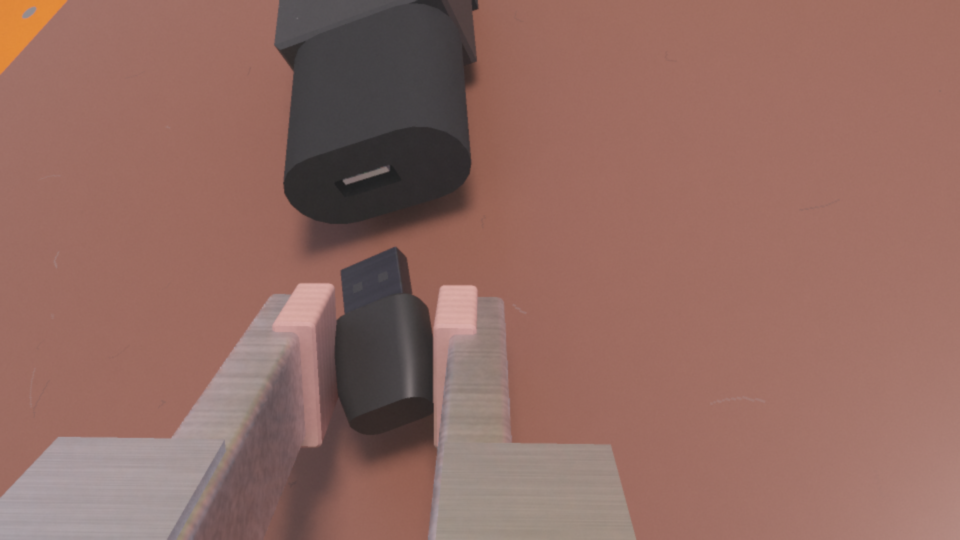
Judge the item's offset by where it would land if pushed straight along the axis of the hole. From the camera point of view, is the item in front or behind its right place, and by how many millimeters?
Behind, 1 mm

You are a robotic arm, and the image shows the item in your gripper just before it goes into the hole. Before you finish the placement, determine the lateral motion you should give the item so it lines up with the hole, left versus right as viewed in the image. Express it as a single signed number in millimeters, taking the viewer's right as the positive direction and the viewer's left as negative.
-1 mm

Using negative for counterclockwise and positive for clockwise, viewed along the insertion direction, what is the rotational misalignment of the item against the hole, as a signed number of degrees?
-4°

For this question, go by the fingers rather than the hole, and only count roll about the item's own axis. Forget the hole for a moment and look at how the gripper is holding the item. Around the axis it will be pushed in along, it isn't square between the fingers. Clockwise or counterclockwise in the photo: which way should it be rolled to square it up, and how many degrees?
clockwise, 25 degrees

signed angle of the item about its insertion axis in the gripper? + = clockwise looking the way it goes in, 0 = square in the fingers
-25°

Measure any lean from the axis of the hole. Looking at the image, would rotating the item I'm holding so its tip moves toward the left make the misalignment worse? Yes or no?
Yes

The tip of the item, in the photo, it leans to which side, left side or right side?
left
